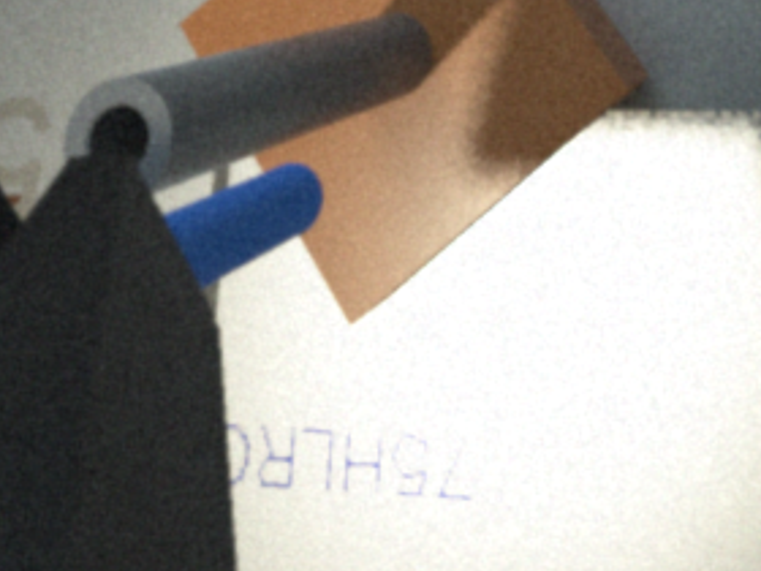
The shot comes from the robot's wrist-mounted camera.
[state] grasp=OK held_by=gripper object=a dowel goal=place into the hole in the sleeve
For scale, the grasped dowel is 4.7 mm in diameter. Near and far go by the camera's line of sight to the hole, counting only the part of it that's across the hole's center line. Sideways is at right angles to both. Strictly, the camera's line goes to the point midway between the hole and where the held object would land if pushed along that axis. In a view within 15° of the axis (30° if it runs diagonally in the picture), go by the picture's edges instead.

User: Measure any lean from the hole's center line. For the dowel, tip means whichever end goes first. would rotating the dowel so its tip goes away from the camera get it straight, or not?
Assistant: no

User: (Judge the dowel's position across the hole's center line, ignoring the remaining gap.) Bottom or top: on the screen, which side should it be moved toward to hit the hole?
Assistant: top

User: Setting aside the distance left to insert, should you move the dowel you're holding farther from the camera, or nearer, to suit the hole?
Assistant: Farther

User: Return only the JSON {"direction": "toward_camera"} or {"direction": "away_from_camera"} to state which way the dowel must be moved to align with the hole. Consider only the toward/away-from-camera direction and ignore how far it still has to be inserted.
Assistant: {"direction": "away_from_camera"}
